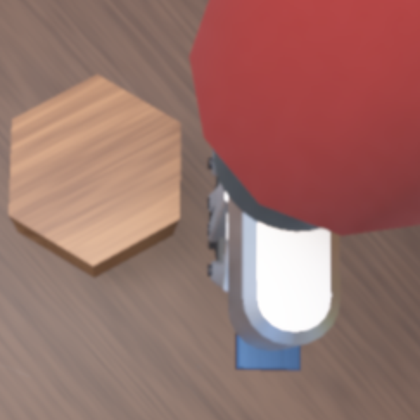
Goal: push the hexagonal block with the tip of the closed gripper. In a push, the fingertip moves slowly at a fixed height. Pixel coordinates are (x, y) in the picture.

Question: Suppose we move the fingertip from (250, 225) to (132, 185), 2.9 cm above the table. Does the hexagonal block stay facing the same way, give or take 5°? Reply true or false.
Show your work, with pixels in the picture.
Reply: In the picture, it goes mostly left.
The center of mass is at (95, 179). Projected to the push's height, it's at (95, 172).
The push's line passes through the center of mass.
Pushing left, through the center of mass, slides it with almost no turn.
Answer: true
